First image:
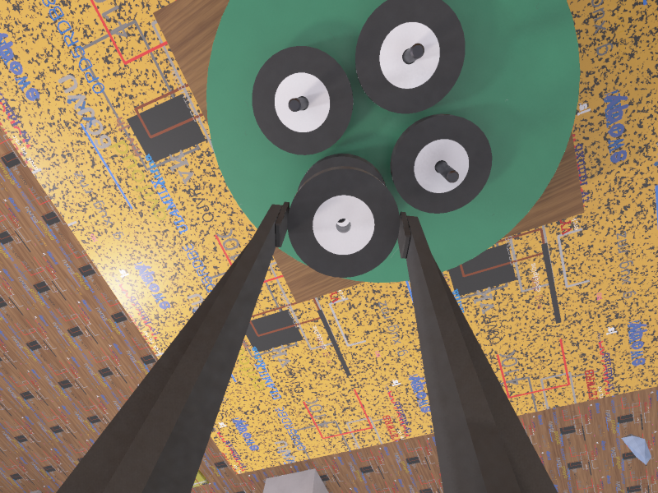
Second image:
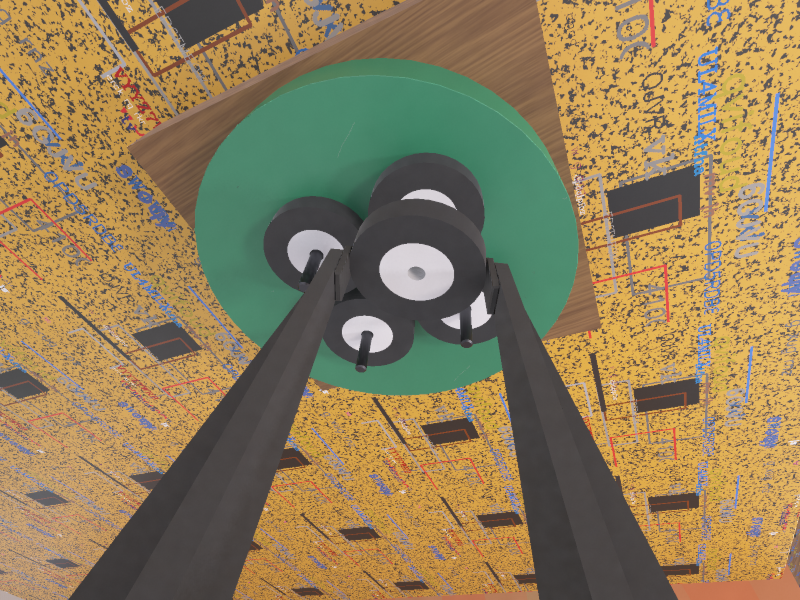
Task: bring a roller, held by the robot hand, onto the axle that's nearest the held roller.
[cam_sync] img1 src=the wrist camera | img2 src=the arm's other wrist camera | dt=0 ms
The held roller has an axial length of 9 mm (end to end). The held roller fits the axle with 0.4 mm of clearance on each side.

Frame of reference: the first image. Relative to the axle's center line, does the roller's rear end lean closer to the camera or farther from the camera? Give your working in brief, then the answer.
Leading end at (342, 219)
10 mm back along its center line: (343, 226)
If it were straight, that would be at (341, 228)
The difference has a component of 2.2 px closer to the camera
At about 2.52 px/mm, that's 2.2 / 2.52 = 0.9 mm
Its rear end leans asin(0.9 / 10) = 5° that way, so its leading end points farther from the camera
Answer: Closer
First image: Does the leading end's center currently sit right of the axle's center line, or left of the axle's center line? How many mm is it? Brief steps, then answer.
Leading end at (342, 219), axle at (340, 217)
Gap along the axis ≈ 2.2 mm
Pushed straight on, it lands at (342, 217)
Its miss has a component of 2.7 px right
Scale that way ≈ 2.47 px/mm
Offset = 2.7 / 2.47 = 1.1 mm
Answer: Right, 1.1 mm
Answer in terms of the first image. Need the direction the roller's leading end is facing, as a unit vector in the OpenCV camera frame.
[0.00, -0.31, 0.95]
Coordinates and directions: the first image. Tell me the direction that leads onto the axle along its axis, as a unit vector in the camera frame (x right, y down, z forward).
[0.07, -0.39, 0.92]
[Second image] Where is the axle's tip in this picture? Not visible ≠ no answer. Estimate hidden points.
(423, 250)
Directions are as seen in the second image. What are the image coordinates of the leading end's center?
(419, 254)
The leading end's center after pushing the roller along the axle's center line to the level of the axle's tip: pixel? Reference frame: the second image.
(420, 250)
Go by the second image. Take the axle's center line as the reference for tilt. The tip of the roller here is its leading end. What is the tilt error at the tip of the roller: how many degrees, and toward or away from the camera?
5° toward the camera
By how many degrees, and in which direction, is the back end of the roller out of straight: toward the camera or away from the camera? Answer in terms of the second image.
5°, away from the camera
